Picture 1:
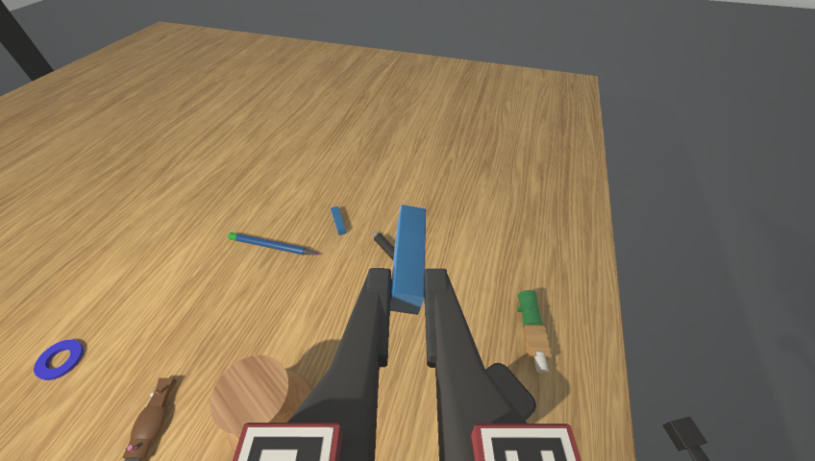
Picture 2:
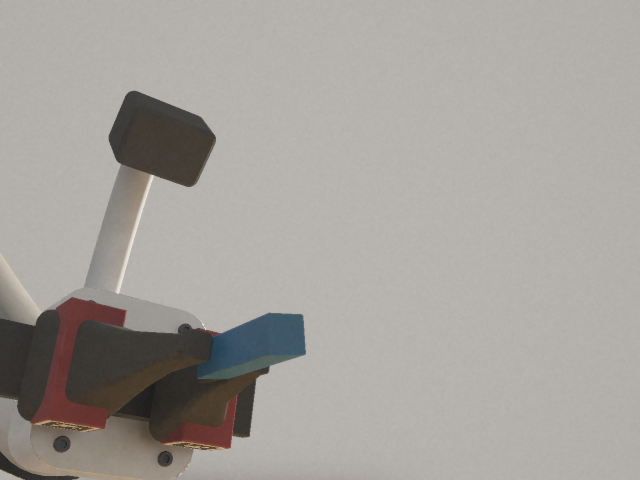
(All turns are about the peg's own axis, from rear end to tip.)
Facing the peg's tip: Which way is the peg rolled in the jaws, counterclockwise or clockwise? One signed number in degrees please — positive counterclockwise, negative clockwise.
10
